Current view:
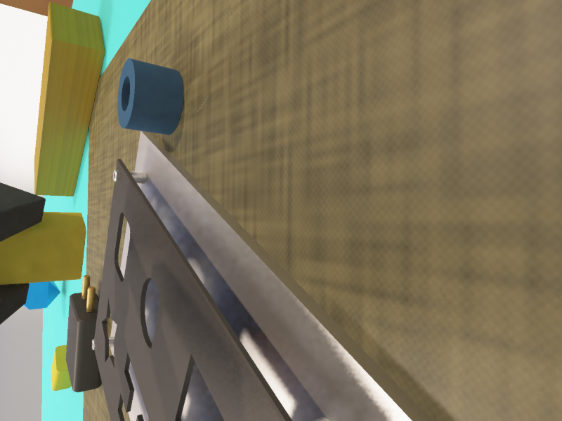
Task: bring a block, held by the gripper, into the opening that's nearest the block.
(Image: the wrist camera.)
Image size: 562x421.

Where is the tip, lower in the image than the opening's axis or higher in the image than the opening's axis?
higher
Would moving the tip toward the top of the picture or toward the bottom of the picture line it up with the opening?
down
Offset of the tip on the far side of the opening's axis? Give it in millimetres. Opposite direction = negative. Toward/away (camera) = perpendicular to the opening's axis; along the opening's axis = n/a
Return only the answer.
0
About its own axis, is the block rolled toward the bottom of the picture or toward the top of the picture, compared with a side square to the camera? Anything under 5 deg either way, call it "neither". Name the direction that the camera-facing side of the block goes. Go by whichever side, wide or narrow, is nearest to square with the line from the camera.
down
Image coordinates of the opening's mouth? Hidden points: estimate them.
(121, 246)
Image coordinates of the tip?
(80, 245)
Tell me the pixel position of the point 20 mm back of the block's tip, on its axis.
(15, 247)
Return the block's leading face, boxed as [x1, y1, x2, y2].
[75, 209, 86, 282]
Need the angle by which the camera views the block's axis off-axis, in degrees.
81.8 deg
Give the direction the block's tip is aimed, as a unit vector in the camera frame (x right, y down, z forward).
[0.82, 0.02, 0.58]
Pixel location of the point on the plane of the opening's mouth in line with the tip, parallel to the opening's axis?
(121, 244)
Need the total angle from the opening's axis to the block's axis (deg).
0.0 deg
